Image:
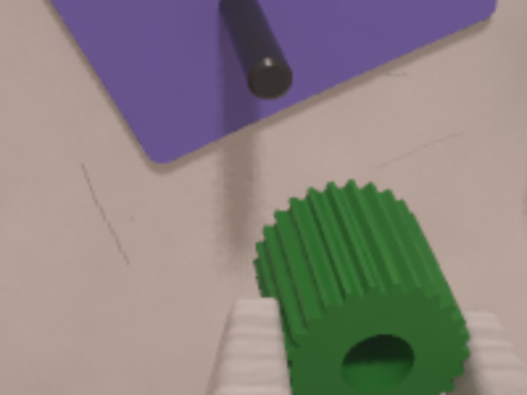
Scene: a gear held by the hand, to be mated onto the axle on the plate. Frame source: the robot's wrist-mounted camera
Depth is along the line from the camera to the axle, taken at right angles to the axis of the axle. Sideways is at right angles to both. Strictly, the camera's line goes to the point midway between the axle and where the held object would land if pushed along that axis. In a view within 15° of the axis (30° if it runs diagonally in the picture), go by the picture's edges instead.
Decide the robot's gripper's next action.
It's lined up and straight, so guide it straight on.

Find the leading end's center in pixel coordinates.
[338, 254]

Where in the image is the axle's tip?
[271, 82]

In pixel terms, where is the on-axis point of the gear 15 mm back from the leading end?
[364, 326]

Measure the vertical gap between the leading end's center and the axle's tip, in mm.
51

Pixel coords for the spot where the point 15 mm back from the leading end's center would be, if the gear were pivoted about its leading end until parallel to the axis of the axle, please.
[364, 326]

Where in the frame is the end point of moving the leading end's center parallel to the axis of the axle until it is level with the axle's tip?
[270, 84]
